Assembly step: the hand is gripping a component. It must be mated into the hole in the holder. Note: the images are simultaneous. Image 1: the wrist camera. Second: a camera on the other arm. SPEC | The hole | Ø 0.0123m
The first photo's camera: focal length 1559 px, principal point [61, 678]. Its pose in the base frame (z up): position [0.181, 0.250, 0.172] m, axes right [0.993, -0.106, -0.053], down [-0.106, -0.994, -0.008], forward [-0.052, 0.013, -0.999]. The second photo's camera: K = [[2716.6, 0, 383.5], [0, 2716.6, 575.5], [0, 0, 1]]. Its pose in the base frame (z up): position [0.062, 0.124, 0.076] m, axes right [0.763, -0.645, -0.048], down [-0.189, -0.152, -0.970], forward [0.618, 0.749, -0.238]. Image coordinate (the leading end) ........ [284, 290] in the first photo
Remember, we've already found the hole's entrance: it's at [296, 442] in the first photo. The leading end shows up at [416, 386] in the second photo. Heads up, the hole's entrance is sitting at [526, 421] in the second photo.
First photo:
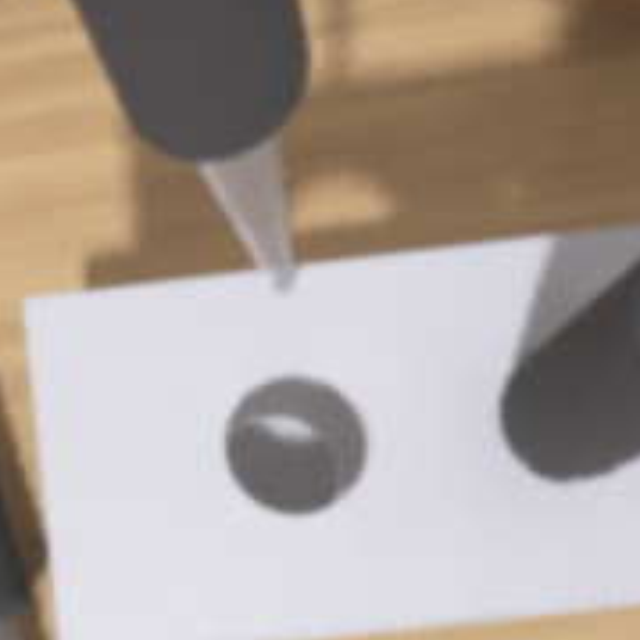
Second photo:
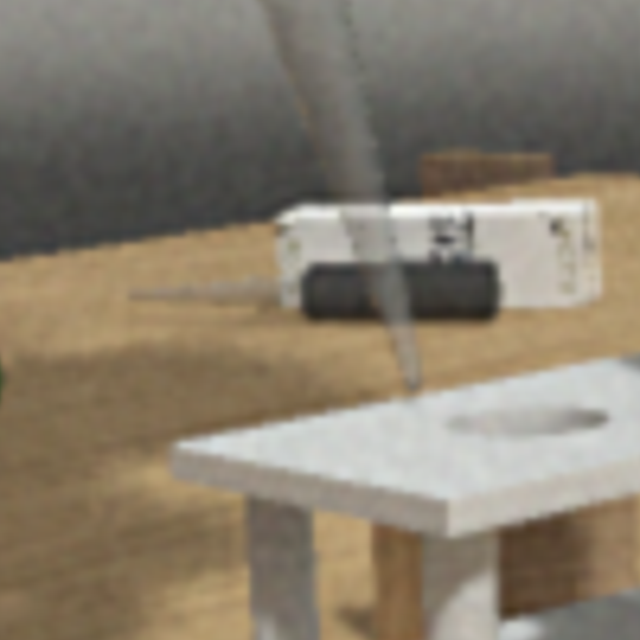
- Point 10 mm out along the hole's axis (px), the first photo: [309, 422]
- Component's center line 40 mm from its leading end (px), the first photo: [205, 49]
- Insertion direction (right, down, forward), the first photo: [0.05, 0.01, 1.00]
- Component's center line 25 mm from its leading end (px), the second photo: [324, 71]
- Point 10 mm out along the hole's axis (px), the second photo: [521, 286]
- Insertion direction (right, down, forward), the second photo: [0.05, 0.97, 0.24]
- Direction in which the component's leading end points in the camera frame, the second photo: [0.28, 0.93, 0.25]
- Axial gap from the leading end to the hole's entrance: 1 mm
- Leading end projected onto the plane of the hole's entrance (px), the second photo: [416, 403]
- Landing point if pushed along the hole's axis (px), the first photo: [283, 294]

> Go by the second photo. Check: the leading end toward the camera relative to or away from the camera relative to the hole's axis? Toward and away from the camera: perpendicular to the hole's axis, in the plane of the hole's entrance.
Away

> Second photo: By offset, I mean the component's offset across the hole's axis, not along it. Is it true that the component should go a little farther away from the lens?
No

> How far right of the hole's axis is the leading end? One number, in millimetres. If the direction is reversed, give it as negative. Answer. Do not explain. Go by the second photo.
-8

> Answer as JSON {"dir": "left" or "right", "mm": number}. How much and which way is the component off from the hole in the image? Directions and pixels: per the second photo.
{"dir": "left", "mm": 8}

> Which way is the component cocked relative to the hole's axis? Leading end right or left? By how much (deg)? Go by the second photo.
Right, 13 degrees

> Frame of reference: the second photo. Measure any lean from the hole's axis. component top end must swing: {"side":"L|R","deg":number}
{"side":"R","deg":13}

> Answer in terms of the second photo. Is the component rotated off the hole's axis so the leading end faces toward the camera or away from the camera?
Away

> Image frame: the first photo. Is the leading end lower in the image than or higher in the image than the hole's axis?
Higher
